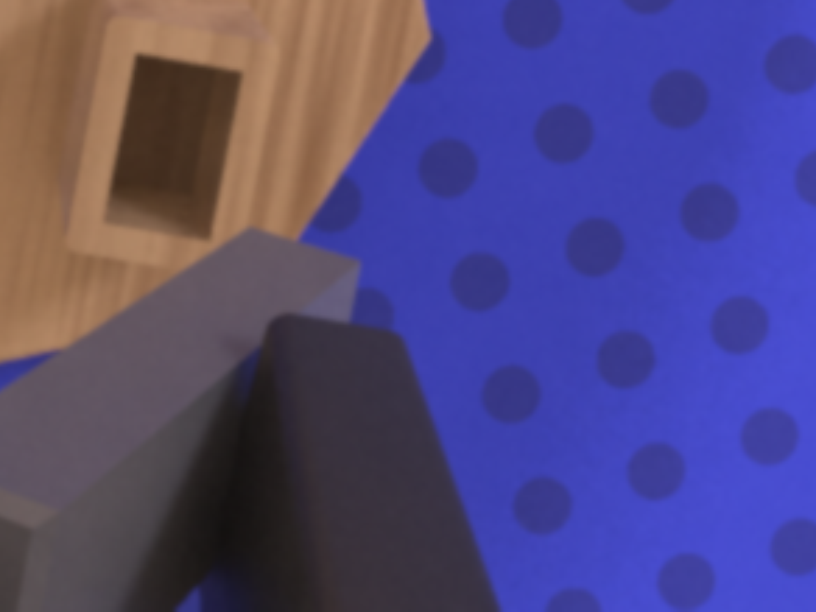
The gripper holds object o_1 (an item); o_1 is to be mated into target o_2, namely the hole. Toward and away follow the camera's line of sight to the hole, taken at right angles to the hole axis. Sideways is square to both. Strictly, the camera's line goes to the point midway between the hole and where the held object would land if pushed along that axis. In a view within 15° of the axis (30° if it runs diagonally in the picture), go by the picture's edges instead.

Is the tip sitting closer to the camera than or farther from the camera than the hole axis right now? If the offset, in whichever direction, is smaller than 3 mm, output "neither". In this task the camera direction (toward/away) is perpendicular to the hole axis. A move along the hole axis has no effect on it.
Farther

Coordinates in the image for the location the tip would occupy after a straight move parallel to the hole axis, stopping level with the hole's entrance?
(232, 202)

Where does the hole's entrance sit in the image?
(172, 147)

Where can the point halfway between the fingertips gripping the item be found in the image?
(96, 436)

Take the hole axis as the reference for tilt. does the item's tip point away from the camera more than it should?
yes

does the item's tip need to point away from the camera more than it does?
no

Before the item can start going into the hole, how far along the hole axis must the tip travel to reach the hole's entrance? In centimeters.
3.5 cm

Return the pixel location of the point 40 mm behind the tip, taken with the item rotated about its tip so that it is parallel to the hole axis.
(397, 583)

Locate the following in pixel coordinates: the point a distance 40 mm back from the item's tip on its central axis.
(71, 521)

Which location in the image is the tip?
(290, 335)

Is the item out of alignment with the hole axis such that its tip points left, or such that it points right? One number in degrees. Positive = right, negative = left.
23.5

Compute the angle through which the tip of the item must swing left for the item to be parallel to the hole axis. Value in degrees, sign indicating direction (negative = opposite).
23.5
